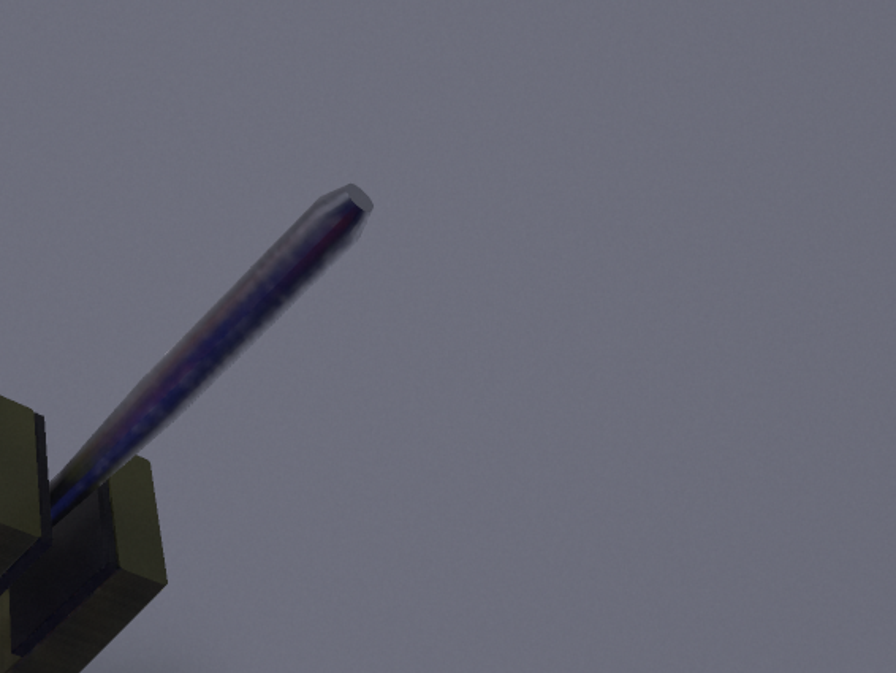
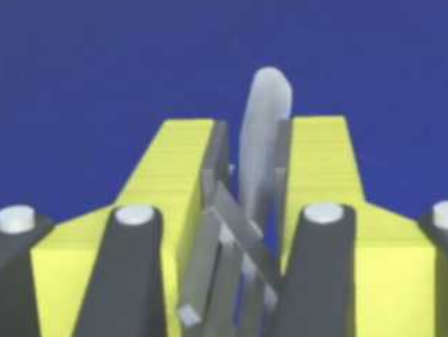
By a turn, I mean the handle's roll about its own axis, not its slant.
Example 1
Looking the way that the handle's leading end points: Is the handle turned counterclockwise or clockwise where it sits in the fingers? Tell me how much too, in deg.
counterclockwise, 31 degrees

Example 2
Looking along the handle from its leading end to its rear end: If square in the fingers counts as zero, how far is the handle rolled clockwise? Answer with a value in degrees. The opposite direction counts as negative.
31

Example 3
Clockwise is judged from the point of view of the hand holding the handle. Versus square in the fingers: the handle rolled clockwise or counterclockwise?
counterclockwise
